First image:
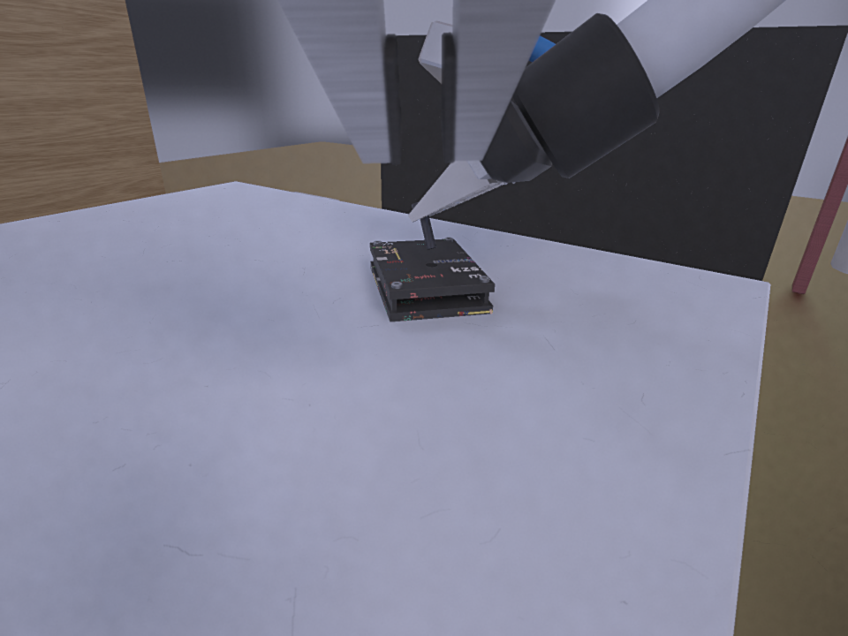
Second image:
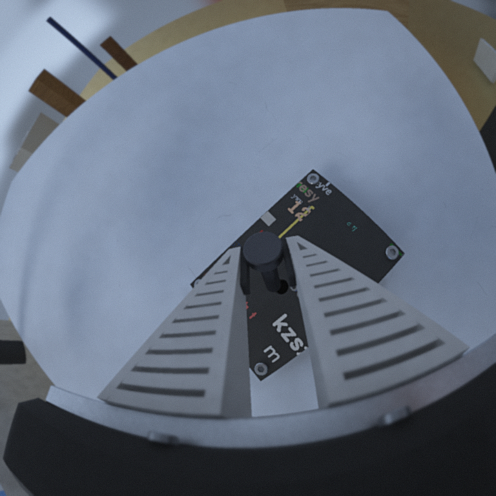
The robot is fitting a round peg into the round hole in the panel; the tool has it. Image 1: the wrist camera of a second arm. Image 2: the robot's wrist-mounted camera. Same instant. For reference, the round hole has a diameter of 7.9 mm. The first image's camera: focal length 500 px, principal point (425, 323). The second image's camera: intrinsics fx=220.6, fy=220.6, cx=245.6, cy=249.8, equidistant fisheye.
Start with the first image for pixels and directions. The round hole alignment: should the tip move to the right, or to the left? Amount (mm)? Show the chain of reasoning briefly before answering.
Tip at (431, 248), round hole at (431, 265)
Gap along the axis ≈ 12.1 mm
Pushed straight in, it lands at (431, 265)
Its miss has a component of 0.3 px to the left
Scale that way ≈ 1.46 px/mm
Offset = 0.3 / 1.46 = 0.2 mm
Answer: right, 0.2 mm
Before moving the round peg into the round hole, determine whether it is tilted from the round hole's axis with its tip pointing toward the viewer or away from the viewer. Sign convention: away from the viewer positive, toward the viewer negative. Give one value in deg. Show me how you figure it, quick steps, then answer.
If it were straight, the round peg would be seen about 72° from end-on
It's seen about 86° from end-on
Its tail end leans 86 - 72 = 14° away from the viewer, so its tip points toward the viewer
Answer: -14
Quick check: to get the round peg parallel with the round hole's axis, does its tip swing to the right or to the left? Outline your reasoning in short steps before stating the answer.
Tip at (431, 248)
20 mm back along its center line: (424, 219)
If it were straight, that would be at (432, 219)
The difference has a component of 7.6 px to the left
At about 1.51 px/mm, that's 7.6 / 1.51 = 5.0 mm
Its tail end leans asin(5.0 / 20) = 14° that way, so its tip points to the right
Answer: left
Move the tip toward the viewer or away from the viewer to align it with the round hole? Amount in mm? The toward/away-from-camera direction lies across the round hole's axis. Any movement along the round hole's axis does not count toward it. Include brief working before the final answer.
Tip at (431, 248), round hole at (431, 265)
Gap along the axis ≈ 12.1 mm
Pushed straight in, it lands at (431, 265)
Its miss has a component of 0.5 px toward the viewer
Scale that way ≈ 0.5 px/mm
Offset = 0.5 / 0.5 = 1.0 mm
Answer: away, 1.0 mm
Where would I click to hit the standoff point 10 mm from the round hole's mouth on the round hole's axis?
(432, 251)
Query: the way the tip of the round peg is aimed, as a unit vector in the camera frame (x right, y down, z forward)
[0.23, 0.95, 0.21]
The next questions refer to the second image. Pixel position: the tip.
(273, 285)
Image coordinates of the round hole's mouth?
(280, 286)
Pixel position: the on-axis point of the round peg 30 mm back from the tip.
(263, 249)
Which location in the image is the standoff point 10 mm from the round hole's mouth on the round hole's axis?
(276, 285)
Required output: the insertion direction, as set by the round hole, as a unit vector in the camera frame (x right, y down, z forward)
[0.34, 0.21, 0.92]
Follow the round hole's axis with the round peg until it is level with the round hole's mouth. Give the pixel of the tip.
(278, 287)
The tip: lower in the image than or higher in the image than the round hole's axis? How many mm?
lower, 0.2 mm
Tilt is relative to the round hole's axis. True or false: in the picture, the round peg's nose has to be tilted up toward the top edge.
True
